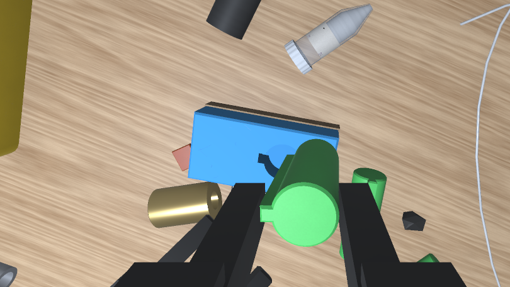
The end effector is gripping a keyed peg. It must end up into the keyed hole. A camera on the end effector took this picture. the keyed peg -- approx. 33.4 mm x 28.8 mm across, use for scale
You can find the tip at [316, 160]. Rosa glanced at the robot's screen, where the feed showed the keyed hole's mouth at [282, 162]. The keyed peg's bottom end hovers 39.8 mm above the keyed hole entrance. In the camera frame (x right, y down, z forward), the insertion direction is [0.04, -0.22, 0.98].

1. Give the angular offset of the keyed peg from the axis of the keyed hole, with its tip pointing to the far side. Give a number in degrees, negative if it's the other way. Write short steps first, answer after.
Tip at [316, 160]
50 mm back along its center line: [310, 189]
If it were straight, that would be at [312, 192]
The difference has a component of 2.6 px to the near side
At about 1.86 px/mm, that's 2.6 / 1.86 = 1.4 mm
Its back end leans asin(1.4 / 50) = 2° that way, so its tip points to the far side
Final answer: +2
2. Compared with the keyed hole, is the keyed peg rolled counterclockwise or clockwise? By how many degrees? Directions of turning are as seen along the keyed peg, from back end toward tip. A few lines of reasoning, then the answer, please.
Across its tip, its midline runs from [292, 159] to [340, 160]
Matched to the keyed hole, that would run from [293, 155] to [340, 164]
So it's rolled about 10° counterclockwise
Final answer: Counterclockwise, 10 degrees
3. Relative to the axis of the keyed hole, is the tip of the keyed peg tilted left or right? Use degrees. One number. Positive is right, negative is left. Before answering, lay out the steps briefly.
Tip at [316, 160]
50 mm back along its center line: [310, 189]
If it were straight, that would be at [312, 192]
The difference has a component of 3.5 px left
At about 2.0 px/mm, that's 3.5 / 2.0 = 1.8 mm
Its back end leans asin(1.8 / 50) = 2° that way, so its tip points right
Final answer: +2
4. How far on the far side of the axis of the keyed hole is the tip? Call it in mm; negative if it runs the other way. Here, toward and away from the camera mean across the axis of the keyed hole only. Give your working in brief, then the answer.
Tip at [316, 160], keyed hole at [282, 162]
Gap along the axis ≈ 39.8 mm
Pushed straight in, it lands at [318, 143]
Its miss has a component of 28.0 px to the near side
Scale that way ≈ 1.25 px/mm
Offset = 28.0 / 1.25 = 22.4 mm
Final answer: -22.4
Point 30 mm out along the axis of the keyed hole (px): [276, 176]
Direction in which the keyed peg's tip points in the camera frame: [0.07, -0.18, 0.98]
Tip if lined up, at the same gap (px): [274, 182]
